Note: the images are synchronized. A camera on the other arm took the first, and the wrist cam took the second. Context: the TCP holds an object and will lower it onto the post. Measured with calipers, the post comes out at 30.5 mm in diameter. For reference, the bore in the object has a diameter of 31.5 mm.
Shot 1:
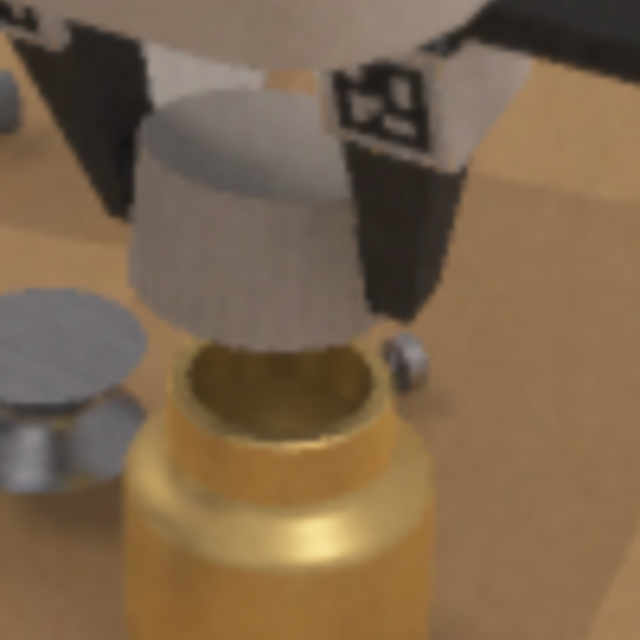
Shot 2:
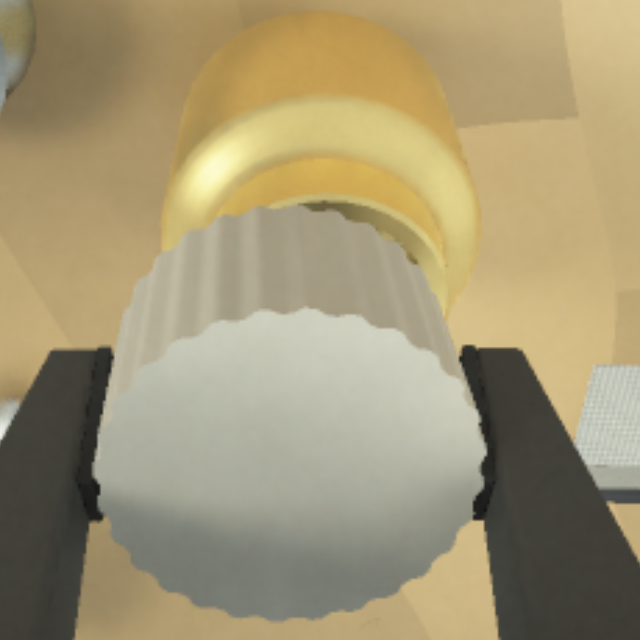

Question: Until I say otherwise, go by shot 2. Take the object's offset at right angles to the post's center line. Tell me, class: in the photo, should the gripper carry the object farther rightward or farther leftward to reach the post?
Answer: It should carry it farther rightward.
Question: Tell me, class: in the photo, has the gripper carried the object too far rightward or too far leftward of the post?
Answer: It has carried it too far leftward.
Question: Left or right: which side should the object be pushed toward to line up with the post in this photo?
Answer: right
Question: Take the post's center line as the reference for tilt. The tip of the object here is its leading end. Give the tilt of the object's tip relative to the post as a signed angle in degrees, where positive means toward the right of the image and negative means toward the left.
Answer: -2.5°
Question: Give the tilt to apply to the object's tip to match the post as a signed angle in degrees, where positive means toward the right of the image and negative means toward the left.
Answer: +2.5°
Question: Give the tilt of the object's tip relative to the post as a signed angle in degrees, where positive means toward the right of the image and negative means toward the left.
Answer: -2.5°
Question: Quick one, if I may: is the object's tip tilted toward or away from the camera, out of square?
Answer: Away
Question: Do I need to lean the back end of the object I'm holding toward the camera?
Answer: No.
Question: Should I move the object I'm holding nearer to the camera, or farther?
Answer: I should move it farther.
